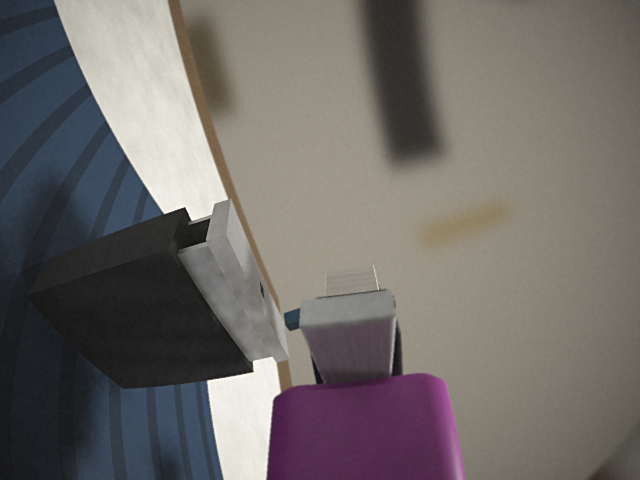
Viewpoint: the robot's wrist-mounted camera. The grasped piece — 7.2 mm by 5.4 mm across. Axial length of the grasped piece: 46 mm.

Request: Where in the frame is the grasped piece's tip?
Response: (286, 322)

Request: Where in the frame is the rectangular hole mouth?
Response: (262, 290)

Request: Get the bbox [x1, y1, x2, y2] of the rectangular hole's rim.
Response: [260, 280, 265, 300]

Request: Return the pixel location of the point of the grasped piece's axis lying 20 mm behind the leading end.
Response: (327, 308)

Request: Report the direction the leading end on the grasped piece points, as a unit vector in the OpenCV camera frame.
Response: [-0.94, 0.34, -0.01]

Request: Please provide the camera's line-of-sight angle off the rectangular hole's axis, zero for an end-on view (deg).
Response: 80°

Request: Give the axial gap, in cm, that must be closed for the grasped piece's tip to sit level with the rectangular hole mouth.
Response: 0.60 cm

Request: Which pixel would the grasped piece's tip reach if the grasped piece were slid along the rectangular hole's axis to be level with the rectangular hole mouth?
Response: (273, 325)

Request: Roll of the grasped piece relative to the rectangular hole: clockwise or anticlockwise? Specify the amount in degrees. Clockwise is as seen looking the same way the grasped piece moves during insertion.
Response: Can't tell exactly from this view: somewhere between 23° clockwise and 7° anticlockwise. A closer look or another angle would help.

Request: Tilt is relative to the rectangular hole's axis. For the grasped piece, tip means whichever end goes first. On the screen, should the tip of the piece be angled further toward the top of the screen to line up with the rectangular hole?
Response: Yes

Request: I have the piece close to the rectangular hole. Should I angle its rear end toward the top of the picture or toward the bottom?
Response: Bottom

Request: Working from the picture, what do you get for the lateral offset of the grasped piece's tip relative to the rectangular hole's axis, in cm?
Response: 1.74 cm
